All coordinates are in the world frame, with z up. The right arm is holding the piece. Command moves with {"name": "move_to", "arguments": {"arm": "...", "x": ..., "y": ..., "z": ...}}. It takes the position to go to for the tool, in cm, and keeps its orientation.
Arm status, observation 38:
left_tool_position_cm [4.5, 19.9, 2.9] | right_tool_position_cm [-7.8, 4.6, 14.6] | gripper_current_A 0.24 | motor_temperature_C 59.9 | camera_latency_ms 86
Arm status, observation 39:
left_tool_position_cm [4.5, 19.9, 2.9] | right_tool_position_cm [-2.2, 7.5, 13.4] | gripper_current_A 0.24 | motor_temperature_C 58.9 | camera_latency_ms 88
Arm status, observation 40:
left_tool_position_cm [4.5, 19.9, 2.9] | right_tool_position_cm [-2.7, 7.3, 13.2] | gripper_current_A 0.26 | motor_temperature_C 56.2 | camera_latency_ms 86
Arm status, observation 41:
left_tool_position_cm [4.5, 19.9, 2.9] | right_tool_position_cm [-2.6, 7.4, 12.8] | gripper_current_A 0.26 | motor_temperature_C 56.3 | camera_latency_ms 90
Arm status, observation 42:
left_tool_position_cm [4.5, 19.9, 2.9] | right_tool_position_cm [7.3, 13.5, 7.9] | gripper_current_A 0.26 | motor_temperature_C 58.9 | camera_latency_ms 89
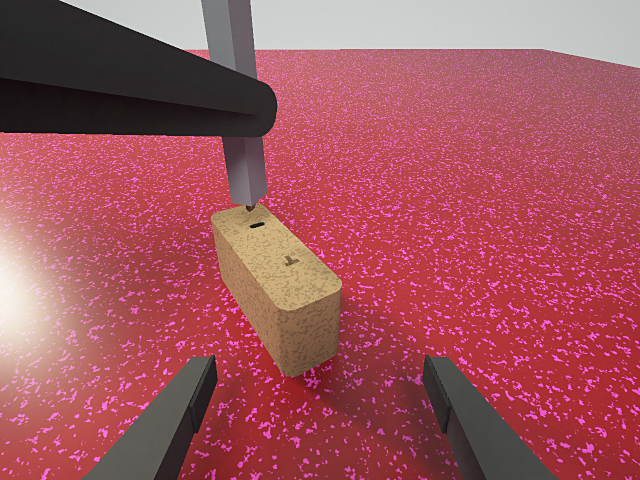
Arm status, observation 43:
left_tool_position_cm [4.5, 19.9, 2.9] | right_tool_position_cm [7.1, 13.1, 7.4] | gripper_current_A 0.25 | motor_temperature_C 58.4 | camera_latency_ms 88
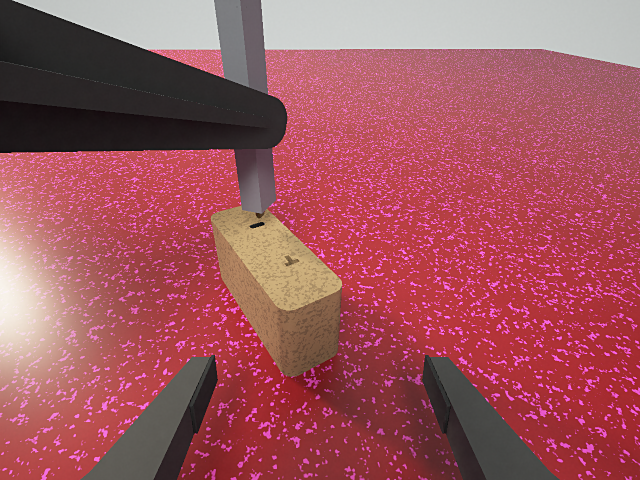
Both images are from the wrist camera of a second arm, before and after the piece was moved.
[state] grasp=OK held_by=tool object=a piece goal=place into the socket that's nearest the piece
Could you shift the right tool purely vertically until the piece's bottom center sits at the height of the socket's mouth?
{"name": "move_to", "arguments": {"arm": "right", "x": 7.1, "y": 13.1, "z": 6.9}}
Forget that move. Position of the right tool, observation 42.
[7.3, 13.5, 7.9]
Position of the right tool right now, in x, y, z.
[7.1, 13.1, 7.4]
